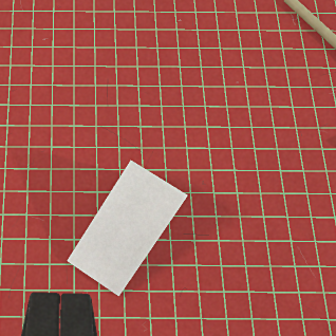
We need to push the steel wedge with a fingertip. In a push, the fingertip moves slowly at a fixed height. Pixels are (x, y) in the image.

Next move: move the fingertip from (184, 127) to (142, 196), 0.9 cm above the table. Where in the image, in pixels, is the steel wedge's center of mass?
(130, 217)

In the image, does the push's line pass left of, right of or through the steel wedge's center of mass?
Through it

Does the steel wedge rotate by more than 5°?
No
